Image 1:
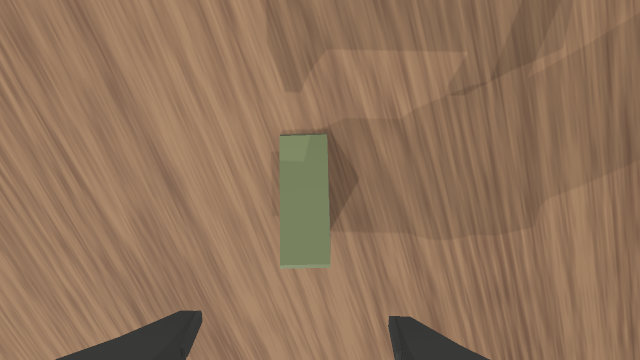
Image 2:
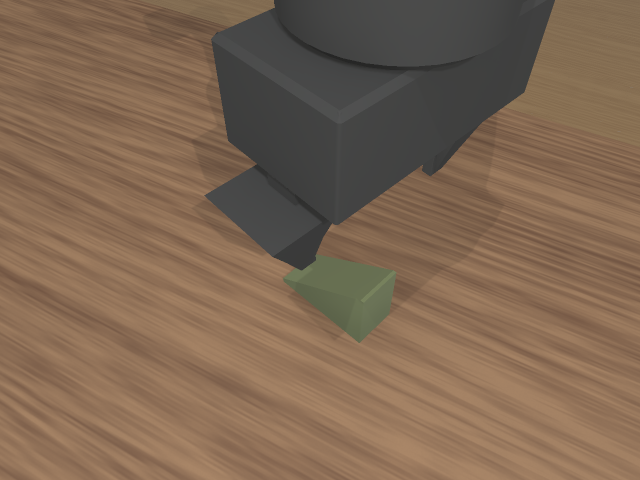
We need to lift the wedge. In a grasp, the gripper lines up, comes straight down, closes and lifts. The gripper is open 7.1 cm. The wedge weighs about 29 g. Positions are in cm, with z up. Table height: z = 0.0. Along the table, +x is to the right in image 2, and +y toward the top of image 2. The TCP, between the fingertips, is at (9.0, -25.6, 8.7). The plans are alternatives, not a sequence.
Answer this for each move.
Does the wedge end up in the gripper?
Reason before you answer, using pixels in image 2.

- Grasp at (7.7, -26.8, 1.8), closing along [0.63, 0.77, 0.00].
Open fingertips: (293, 370) and (379, 278)
Their height above the table: 1.8 cm
Way in: clear.
The fingers overlap it by 1.8 cm from their tips.
Width at the pads: 2.7 cm
Once gripped, the pads press on it about 15° from head-on.
Weight: about 29 g
Center of mass: (346, 292), 1.0 cm horizontally from the middle of where it's gripped
The pads can hold that.
Answer: Yes.

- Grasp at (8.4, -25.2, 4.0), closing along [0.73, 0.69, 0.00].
Open fingertips: (301, 311) and (400, 233)
Their height above the table: 4.0 cm
Way in: clear.
Between the pads: nothing. They close 0.8 cm short of it.
Answer: No.

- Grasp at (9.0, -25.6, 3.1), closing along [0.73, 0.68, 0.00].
Open fingertips: (313, 329) and (410, 250)
Their height above the table: 3.1 cm
Way in: clear.
The fingers overlap it by 0.6 cm from their tips.
Width at the pads: 2.5 cm
Once gripped, the pads press on it head-on.
Weight: about 29 g
Center of mass: (346, 292), 1.2 cm horizontally from the middle of where it's gripped
The pads can hold that.
Answer: Yes.

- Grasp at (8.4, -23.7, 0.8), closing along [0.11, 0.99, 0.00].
Open fingertips: (343, 337) and (353, 235)
Their height above the table: 0.8 cm
Way in: clear.
The fingers overlap it by 2.8 cm from their tips.
Width at the pads: 3.4 cm
Once gripped, the pads press on it about 10° from head-on.
Weight: about 29 g
Center of mass: (346, 292), 0.3 cm horizontally from the middle of where it's gripped
The pads can hold that.
Answer: Yes.

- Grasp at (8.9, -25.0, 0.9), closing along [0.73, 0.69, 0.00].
Open fingertips: (312, 341) and (402, 266)
Their height above the table: 0.9 cm
Way in: clear.
The fingers overlap it by 2.5 cm from their tips.
Width at the pads: 2.5 cm
Once gripped, the pads press on it head-on.
Weight: about 29 g
Center of mass: (346, 292), 0.7 cm horizontally from the middle of where it's gripped
The pads can hold that.
Answer: Yes.

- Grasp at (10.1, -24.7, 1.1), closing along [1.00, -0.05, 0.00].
Open fingertips: (317, 291) and (447, 296)
Their height above the table: 1.1 cm
Way in: a finger hits the wedge at (316, 286).
Answer: No.
